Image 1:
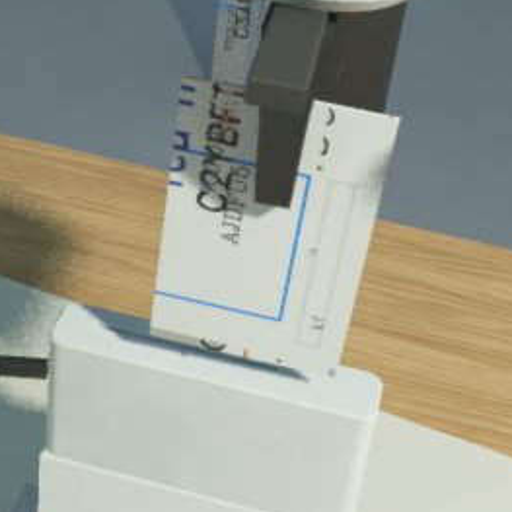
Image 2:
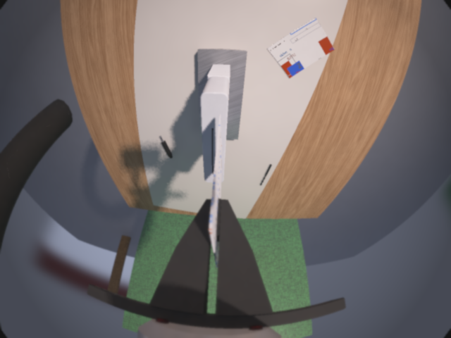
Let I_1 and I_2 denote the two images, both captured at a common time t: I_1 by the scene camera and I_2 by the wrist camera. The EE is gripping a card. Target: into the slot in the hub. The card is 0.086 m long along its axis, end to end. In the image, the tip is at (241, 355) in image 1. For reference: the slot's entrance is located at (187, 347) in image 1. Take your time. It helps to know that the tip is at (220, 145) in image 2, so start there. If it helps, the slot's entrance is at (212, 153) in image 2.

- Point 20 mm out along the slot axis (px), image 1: (193, 295)
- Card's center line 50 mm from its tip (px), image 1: (268, 214)
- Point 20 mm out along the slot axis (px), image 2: (210, 169)
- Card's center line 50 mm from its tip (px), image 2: (217, 195)
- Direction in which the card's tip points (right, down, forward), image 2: [0.02, -0.69, 0.72]
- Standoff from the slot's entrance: 8.6 mm
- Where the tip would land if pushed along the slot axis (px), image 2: (221, 138)
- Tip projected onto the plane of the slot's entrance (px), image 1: (238, 378)
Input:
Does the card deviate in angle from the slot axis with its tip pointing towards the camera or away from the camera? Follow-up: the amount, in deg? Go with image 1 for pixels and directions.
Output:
Away, 1 degree
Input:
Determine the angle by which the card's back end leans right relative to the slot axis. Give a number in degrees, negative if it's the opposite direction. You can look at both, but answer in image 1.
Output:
2
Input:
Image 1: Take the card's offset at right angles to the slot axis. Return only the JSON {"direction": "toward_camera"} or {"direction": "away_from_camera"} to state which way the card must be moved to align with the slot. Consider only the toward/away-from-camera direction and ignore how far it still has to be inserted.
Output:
{"direction": "away_from_camera"}
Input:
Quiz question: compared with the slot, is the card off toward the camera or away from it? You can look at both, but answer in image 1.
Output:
Toward it
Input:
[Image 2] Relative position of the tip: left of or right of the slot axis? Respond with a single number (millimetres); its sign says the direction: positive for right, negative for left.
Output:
6.3
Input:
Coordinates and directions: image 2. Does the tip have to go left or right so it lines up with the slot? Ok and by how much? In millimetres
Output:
Left, 6.3 mm
